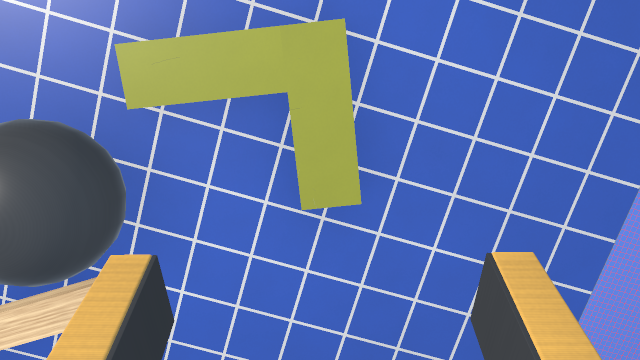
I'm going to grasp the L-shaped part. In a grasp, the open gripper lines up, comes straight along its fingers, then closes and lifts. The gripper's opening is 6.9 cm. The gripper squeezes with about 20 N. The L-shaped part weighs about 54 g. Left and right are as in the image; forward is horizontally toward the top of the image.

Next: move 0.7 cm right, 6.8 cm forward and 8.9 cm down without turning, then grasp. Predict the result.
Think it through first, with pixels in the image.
Open fingertips: (247, 15) and (430, 13)
Their height above the table: 2.5 cm
Way in: clear.
Between the pads: nothing. They close 0.6 cm short of it.
Answer: The fingers miss it, and close on air.
